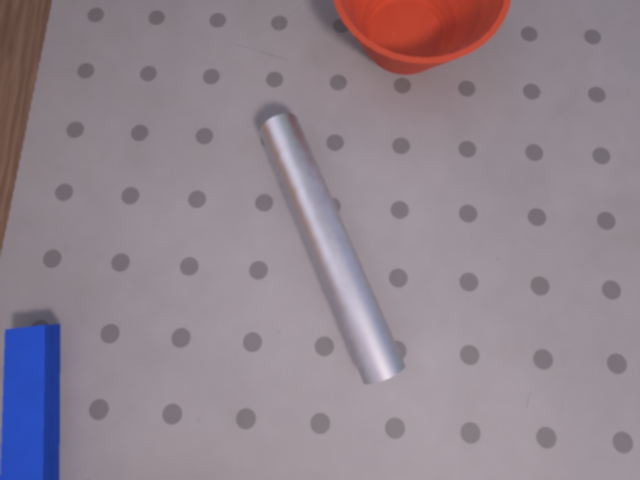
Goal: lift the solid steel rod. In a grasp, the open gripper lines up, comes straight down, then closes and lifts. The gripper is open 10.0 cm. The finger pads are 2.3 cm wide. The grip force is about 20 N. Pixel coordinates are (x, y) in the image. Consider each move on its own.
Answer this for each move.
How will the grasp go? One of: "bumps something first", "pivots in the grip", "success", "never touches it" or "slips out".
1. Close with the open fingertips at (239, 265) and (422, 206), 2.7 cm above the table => never touches it
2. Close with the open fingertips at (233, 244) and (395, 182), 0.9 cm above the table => success
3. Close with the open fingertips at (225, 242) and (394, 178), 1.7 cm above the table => slips out
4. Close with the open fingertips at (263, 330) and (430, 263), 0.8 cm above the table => success
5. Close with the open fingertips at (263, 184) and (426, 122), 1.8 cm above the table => slips out
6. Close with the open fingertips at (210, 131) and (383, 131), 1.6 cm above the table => slips out
